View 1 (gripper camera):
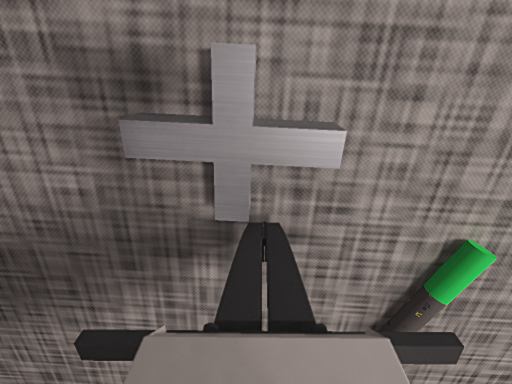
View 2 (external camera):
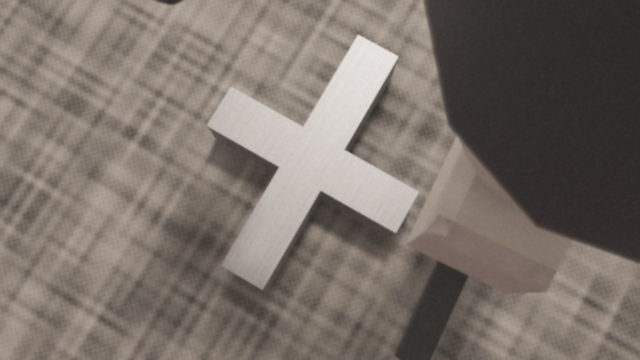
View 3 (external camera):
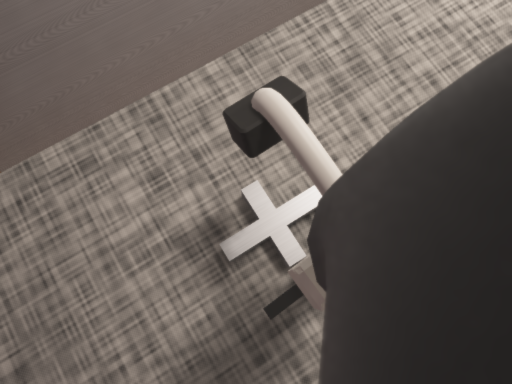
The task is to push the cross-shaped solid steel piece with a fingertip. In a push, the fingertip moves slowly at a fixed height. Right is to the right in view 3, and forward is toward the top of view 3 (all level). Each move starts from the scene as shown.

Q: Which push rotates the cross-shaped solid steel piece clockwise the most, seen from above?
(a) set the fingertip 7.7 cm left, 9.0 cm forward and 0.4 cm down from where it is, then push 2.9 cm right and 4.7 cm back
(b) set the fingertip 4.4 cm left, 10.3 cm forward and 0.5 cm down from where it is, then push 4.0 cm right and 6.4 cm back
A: (b)
